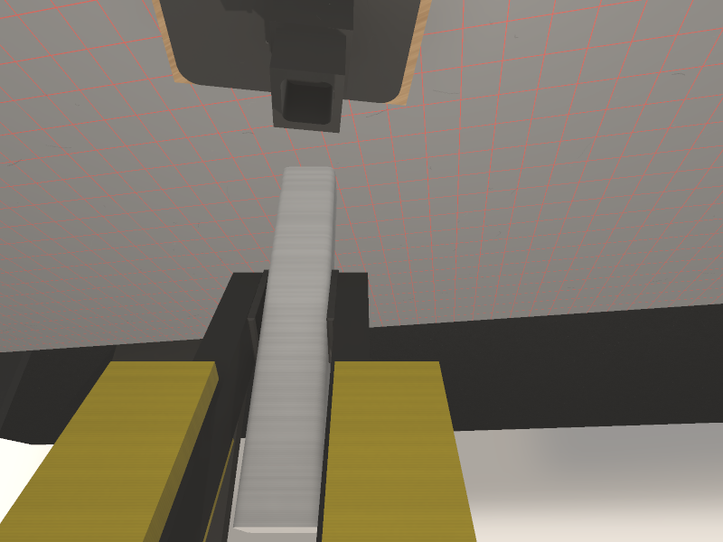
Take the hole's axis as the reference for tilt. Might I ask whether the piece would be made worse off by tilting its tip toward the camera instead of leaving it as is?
No

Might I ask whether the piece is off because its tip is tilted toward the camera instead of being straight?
No

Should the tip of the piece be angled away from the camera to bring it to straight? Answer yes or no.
no

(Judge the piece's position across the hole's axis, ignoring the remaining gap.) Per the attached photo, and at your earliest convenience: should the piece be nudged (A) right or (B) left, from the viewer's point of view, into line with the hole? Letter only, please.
B

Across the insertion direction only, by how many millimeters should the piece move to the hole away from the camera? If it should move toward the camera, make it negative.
-1.0 mm

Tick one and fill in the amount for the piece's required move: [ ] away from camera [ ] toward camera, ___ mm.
Toward camera, 1.0 mm

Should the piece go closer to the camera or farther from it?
Closer

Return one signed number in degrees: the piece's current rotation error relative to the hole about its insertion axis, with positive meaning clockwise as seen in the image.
-7
